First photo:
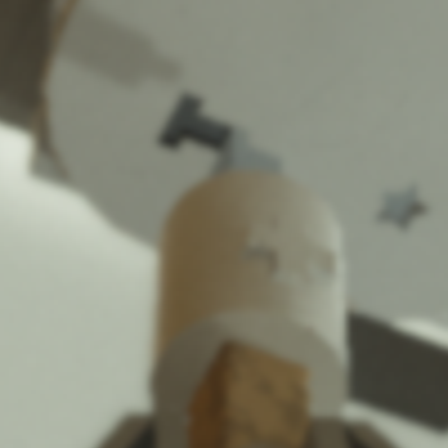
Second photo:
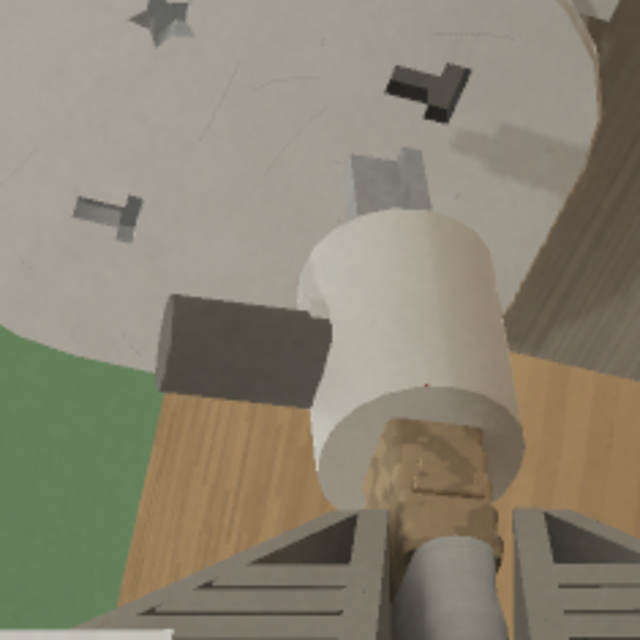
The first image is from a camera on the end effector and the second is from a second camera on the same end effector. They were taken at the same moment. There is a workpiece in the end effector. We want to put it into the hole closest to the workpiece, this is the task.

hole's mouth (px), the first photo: [198, 128]
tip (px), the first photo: [249, 158]
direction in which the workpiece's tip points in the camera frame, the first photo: [0.08, -0.46, 0.89]
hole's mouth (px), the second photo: [425, 88]
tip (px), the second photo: [379, 169]
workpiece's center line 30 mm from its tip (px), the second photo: [424, 478]
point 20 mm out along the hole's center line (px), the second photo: [430, 264]
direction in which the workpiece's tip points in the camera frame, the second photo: [-0.09, -0.60, 0.80]
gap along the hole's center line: 7.7 mm
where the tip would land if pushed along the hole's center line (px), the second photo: [379, 107]
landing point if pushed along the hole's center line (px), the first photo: [240, 113]
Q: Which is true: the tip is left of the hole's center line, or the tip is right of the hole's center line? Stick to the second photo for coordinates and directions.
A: left
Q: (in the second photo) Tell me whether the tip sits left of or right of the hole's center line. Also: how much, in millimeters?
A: left, 3.7 mm
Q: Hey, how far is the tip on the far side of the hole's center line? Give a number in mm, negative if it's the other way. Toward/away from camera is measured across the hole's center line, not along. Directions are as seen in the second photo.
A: +1.9
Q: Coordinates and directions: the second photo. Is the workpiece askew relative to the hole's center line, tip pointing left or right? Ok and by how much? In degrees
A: left, 6 degrees
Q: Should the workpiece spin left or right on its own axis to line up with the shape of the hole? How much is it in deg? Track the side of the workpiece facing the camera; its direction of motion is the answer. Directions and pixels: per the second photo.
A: right, 3 degrees
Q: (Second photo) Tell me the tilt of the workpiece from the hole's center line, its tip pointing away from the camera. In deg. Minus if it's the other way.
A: +1
